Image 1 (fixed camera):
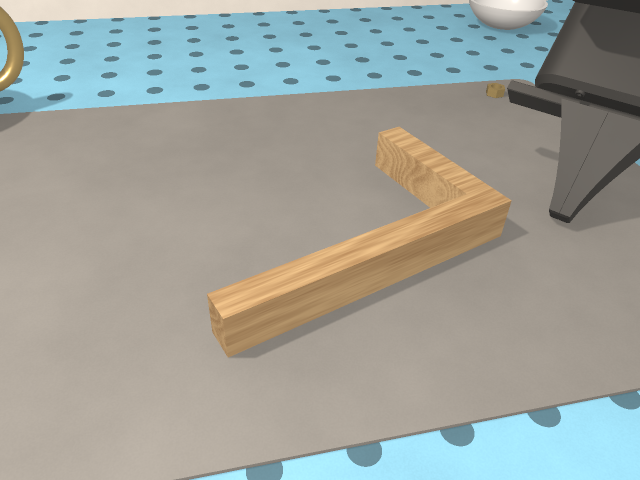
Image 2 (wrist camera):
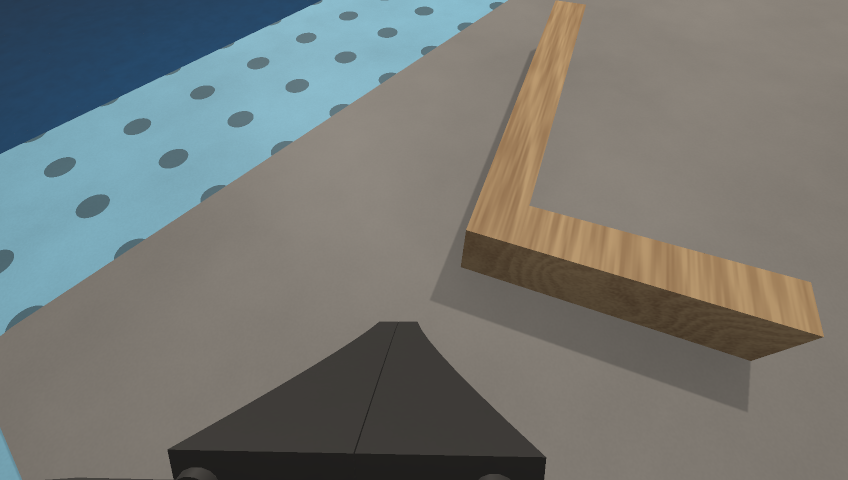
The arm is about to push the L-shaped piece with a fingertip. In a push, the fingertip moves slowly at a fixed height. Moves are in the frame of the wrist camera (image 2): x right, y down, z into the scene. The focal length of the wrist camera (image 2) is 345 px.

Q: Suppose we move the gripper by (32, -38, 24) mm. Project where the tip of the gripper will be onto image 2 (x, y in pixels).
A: (489, 218)

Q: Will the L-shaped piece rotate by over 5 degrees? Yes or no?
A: No
